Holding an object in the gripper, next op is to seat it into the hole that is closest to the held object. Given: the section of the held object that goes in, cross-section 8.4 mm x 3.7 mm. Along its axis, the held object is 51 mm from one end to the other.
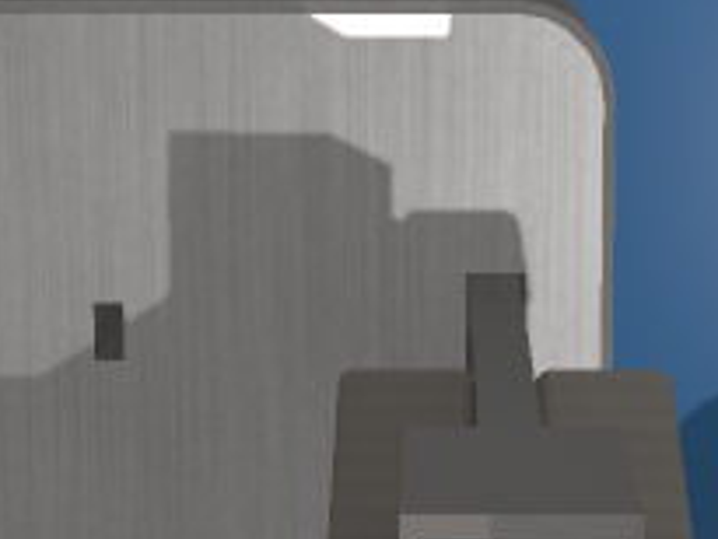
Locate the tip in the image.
(497, 357)
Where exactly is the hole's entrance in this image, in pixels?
(496, 332)
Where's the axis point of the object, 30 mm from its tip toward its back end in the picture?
(509, 492)
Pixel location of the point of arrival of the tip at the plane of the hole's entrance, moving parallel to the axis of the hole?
(496, 335)
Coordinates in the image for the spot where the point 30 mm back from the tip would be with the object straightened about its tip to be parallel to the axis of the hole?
(504, 492)
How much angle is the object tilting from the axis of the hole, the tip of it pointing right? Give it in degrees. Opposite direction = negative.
-1
